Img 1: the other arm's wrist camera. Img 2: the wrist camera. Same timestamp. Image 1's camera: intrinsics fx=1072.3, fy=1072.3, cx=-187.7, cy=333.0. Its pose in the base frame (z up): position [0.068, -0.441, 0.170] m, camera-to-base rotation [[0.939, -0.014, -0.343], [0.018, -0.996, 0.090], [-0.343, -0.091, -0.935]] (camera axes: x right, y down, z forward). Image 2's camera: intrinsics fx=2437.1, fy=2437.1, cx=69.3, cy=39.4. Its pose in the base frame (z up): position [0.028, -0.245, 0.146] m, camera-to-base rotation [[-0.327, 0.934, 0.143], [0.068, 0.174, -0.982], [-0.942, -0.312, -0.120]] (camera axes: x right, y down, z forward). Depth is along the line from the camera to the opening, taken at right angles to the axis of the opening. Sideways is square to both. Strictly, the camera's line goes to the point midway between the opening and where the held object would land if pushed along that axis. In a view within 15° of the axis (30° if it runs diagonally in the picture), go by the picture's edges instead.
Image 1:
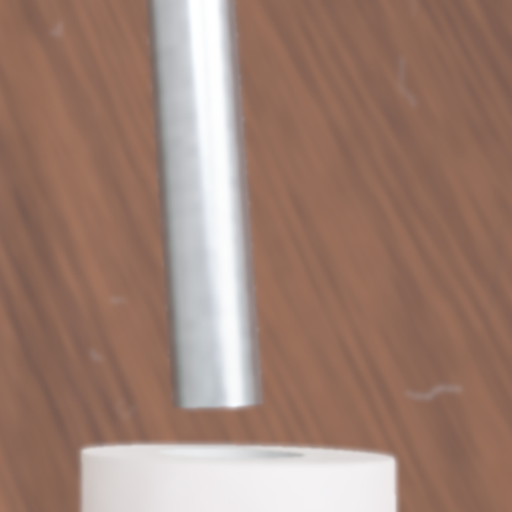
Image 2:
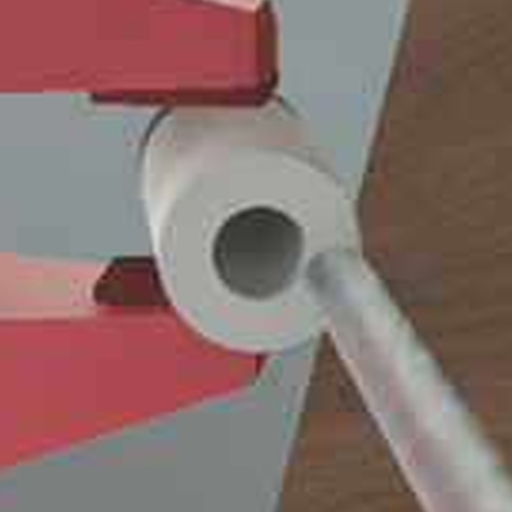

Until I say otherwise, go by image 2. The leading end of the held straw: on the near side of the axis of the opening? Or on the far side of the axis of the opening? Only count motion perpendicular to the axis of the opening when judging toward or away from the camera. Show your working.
Image 2: tip at (337, 278), opening at (260, 253)
Image 1: tip at (216, 405), opening at (230, 453)
Let g be the gap along the axis, d the offset away from image 2's camera, and s the offset to the right in image 2
s ≈ 5.0 mm
In image 2 it looks 4.2 mm out along the axis: 0.26 g + 0.96 d - 0.05 s = 4.2
In image 1 it looks 3.1 mm out along the axis: 1.0 g + 0.05 d + 0.05 s = 3.1
Solving: g = 2.7 mm, d = 3.9 mm
=> far side
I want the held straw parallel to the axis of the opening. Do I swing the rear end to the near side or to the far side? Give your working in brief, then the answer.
If it were straight, the held straw would be seen about 16° from end-on
It's seen about 14° from end-on
Its rear end leans 16 - 14 = 2° to the near side, so its tip points to the far side
=> far side
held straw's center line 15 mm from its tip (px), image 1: (201, 177)
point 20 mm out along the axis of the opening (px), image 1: (224, 119)
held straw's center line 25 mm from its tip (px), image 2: (379, 347)
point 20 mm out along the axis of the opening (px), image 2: (285, 317)
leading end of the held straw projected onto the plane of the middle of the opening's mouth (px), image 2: (333, 270)
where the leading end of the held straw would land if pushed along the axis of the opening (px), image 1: (217, 446)
